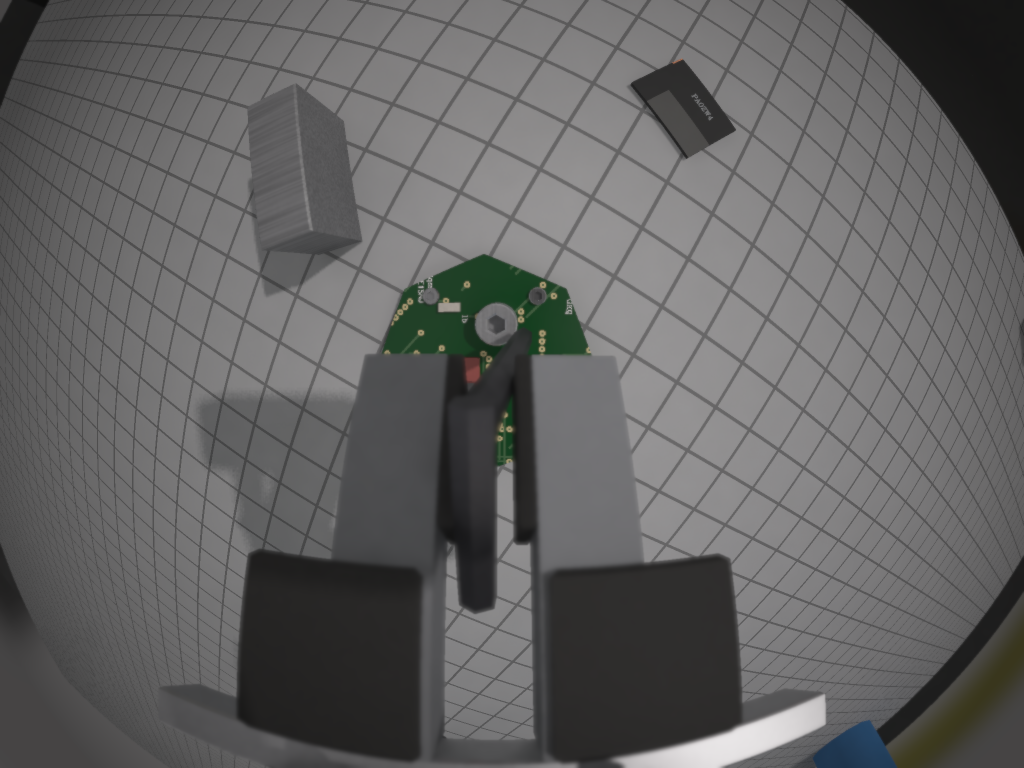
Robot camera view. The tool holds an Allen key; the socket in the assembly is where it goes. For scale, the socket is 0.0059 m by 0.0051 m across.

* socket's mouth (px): [496, 324]
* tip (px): [523, 336]
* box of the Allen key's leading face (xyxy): [514, 327, 532, 345]
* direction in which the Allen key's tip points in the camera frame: [0.10, -0.24, 0.96]
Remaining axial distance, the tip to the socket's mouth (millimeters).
Unclear when looking along the axis: about 0 to 10 mm. A side view would help.
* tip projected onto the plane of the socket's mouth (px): [523, 333]
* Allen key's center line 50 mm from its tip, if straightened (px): [521, 377]
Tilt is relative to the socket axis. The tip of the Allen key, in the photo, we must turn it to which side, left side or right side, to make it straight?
left
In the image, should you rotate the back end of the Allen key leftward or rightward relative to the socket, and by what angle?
Rightward, 4°
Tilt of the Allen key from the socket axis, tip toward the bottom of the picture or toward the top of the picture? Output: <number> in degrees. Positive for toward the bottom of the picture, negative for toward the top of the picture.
0
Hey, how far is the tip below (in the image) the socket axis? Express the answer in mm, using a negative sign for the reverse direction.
2.6
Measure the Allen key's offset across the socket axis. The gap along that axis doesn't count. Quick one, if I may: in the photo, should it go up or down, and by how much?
Up, 2.6 mm
